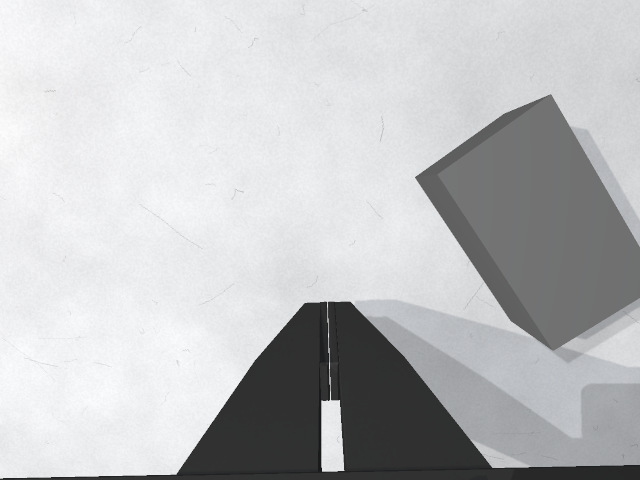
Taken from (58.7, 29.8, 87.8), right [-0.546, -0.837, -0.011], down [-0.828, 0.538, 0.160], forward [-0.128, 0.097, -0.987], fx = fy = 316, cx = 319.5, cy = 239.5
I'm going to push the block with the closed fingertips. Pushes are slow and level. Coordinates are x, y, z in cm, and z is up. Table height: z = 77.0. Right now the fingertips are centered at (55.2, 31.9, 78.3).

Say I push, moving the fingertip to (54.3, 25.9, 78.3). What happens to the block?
It slides along with almost no turn.

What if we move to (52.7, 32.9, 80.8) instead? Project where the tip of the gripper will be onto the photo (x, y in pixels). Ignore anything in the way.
(348, 458)

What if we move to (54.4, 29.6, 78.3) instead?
(403, 300)

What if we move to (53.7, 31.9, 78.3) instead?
(353, 355)

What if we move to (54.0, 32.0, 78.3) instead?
(345, 349)
